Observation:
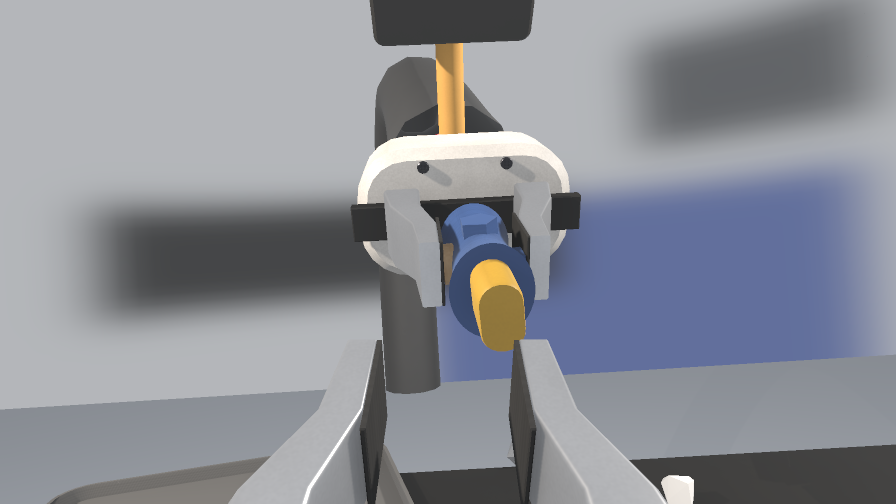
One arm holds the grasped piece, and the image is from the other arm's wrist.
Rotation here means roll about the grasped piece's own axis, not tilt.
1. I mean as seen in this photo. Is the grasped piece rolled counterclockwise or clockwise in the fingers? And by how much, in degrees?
5 deg counterclockwise
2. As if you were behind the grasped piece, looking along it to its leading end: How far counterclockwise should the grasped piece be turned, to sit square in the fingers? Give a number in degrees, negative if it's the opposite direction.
5
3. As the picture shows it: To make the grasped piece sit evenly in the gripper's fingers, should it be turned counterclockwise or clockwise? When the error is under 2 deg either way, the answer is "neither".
clockwise
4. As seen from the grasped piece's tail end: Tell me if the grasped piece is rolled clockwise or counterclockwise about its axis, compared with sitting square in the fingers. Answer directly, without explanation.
clockwise
